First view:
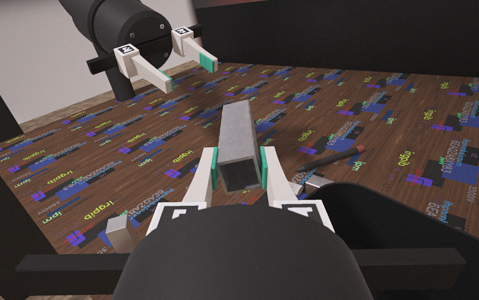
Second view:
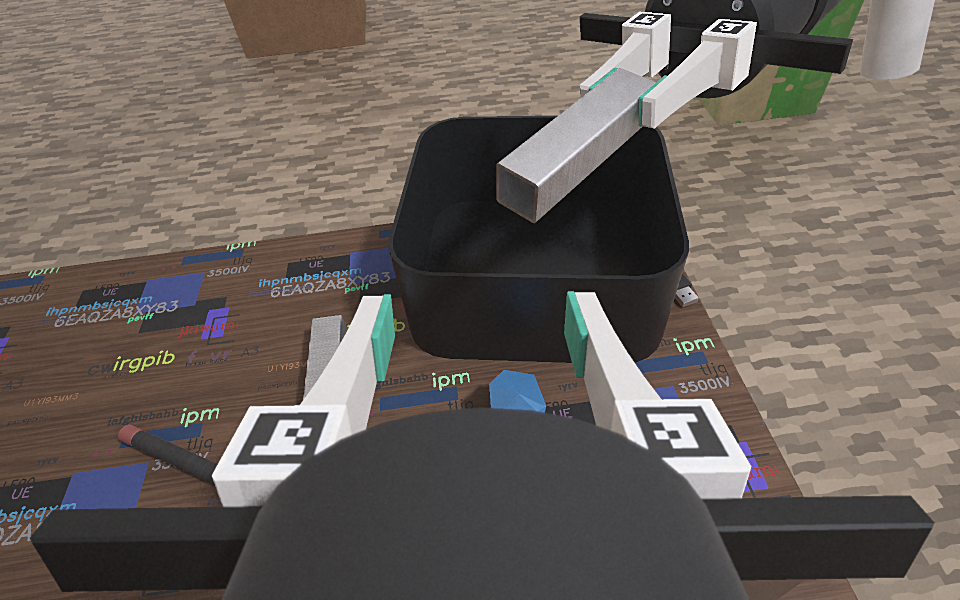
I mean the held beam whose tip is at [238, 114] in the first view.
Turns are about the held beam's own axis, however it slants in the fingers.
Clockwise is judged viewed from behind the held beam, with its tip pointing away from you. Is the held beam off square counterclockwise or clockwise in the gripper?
counterclockwise
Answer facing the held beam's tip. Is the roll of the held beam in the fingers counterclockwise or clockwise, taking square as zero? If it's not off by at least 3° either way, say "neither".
clockwise
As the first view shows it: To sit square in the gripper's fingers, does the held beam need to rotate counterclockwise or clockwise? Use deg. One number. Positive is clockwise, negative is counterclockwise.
13
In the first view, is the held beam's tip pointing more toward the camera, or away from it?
away
